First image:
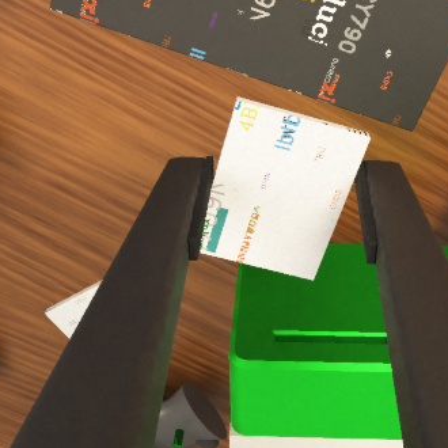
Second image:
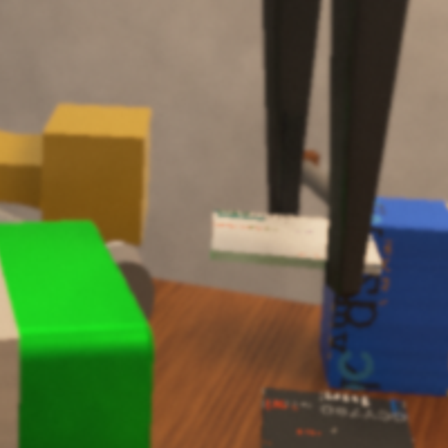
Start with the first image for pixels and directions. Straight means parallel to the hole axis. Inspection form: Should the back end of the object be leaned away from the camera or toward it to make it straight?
The back end should be leaned 1.7° toward the camera.
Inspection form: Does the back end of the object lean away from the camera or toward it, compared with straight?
The back end leans 1.7° away from the camera.
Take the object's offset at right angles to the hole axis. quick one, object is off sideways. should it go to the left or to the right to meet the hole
to the right
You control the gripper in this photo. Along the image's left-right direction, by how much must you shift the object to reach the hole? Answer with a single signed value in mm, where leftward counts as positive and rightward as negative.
-16 mm
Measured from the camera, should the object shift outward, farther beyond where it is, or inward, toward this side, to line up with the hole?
Outward
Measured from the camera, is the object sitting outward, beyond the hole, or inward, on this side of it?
Inward
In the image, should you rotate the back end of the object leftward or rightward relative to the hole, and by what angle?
Leftward, 16.0°
